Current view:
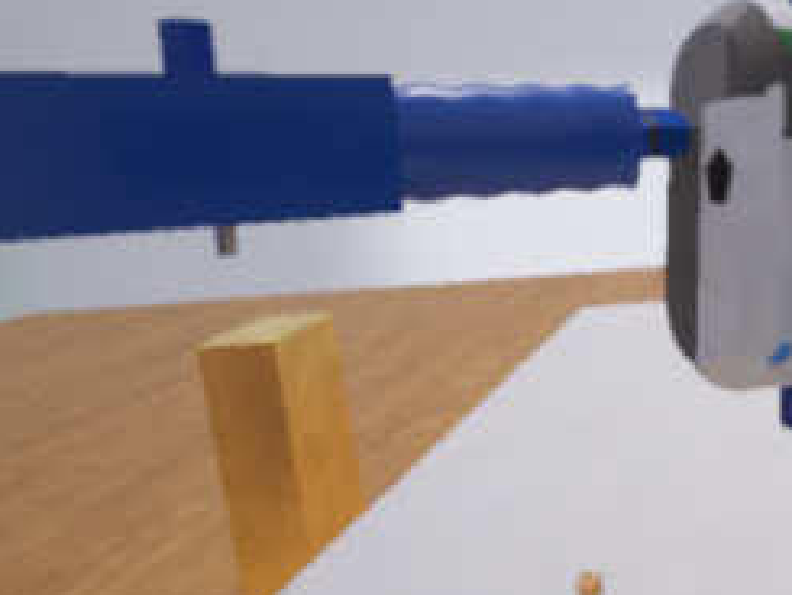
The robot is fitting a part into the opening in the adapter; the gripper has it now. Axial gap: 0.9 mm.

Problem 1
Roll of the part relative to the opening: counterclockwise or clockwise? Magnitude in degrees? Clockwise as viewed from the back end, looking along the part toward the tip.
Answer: Can't tell exactly from this view: somewhere between 12° clockwise and 17° counterclockwise. A closer look or another angle would help.

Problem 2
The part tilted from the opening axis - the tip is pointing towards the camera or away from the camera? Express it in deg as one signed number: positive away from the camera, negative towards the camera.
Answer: -4

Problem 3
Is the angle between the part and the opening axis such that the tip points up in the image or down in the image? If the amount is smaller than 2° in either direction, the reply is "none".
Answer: up

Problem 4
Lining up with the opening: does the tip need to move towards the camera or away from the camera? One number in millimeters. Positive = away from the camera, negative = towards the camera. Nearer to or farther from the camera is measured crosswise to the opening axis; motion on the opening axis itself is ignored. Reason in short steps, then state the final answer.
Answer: Tip at (685, 135), opening at (718, 177)
Gap along the axis ≈ 0.9 mm
Pushed straight in, it lands at (694, 136)
Its miss has a component of 25.6 px away from the camera
Scale that way ≈ 5.38 px/mm
Offset = 25.6 / 5.38 = 4.8 mm
Answer: -4.8

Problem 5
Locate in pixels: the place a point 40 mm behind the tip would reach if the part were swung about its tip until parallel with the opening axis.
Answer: (28, 88)
